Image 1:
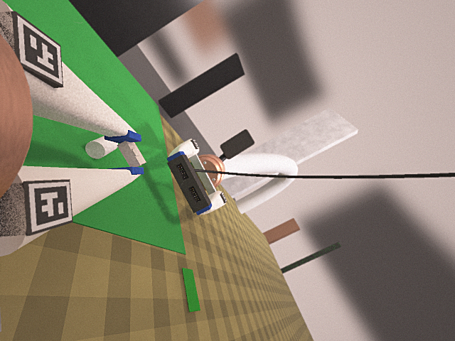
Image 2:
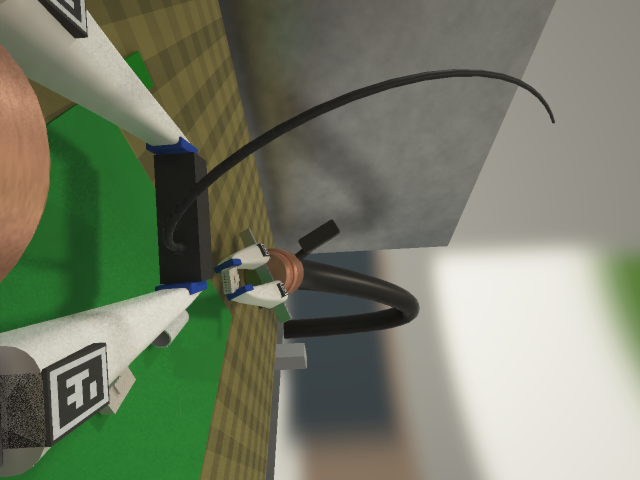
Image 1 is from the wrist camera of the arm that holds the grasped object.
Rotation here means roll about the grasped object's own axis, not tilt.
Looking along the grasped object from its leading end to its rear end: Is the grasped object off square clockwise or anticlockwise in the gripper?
clockwise
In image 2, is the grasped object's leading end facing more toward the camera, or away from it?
toward
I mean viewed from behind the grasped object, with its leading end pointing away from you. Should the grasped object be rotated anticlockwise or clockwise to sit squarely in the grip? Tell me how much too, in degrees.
23 degrees clockwise
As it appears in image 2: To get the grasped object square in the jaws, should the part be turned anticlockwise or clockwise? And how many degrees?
23 degrees anticlockwise
